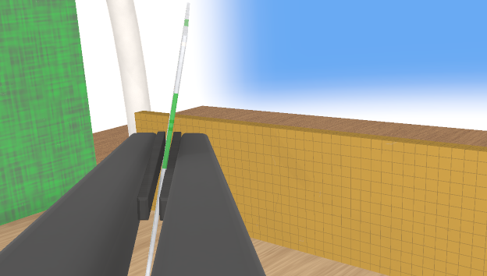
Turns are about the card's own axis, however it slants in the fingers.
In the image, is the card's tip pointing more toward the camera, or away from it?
Away
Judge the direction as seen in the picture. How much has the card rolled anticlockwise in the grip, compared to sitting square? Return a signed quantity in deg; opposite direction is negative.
-9
